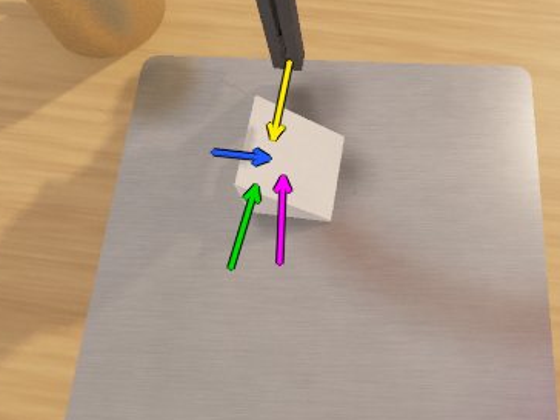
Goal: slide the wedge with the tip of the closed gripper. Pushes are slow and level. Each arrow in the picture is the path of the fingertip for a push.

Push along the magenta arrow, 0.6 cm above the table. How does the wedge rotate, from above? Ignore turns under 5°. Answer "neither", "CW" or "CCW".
neither
